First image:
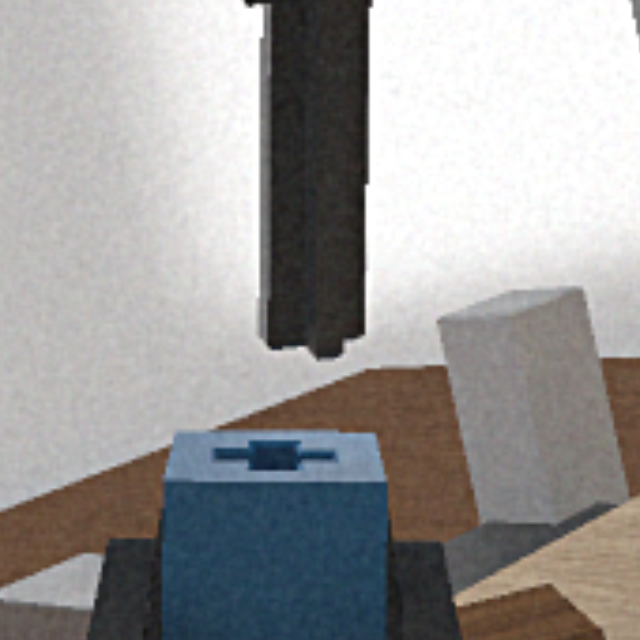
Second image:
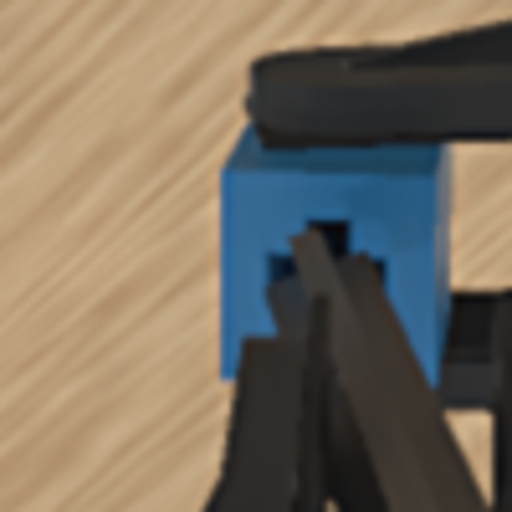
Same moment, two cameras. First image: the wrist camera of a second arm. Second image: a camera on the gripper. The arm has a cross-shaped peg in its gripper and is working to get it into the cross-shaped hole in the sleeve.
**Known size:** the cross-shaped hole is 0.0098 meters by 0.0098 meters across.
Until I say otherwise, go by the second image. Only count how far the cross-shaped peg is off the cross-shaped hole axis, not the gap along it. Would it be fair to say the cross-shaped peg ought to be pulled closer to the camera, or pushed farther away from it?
pushed

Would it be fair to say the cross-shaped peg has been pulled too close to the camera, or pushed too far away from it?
pulled

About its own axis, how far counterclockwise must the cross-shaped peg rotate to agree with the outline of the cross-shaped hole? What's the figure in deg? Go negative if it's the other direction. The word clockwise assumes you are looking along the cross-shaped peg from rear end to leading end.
-18

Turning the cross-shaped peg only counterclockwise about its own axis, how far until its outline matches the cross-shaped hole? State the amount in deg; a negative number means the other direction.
-18

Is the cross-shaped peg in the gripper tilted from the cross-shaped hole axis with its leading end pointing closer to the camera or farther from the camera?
Farther

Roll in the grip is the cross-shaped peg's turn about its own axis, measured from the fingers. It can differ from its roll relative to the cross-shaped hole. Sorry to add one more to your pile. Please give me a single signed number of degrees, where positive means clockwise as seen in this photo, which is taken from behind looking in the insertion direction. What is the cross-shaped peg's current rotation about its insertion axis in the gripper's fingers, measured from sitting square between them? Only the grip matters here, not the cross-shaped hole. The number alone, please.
-18

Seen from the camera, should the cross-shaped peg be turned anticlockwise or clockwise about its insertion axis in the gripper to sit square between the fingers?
Clockwise

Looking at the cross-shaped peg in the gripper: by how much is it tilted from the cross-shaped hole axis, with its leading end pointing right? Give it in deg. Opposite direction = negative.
-13

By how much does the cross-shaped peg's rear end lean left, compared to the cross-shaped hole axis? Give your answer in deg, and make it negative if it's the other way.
-13
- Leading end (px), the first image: (311, 342)
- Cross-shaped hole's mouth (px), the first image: (275, 455)
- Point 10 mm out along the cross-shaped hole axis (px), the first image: (275, 336)
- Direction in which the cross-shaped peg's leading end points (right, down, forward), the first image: [0.00, 0.98, 0.22]
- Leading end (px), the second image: (318, 280)
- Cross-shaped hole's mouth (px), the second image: (327, 280)
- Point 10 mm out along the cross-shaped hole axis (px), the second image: (314, 320)
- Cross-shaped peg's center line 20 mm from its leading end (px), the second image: (353, 369)
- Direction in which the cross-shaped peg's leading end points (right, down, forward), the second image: [-0.13, -0.06, 0.99]
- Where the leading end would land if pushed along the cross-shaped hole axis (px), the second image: (331, 243)
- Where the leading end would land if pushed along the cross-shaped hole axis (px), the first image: (311, 456)
